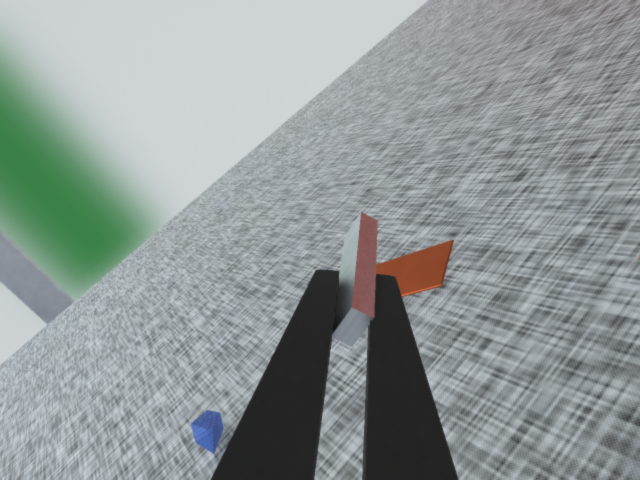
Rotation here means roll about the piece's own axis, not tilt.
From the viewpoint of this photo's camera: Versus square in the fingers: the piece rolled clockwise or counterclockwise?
Clockwise
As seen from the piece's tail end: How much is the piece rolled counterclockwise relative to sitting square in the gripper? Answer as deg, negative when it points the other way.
-25
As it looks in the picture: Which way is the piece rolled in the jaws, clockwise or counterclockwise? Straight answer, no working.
Clockwise
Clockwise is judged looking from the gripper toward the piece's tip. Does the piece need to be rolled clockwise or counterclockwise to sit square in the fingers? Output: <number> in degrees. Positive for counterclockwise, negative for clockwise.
+25
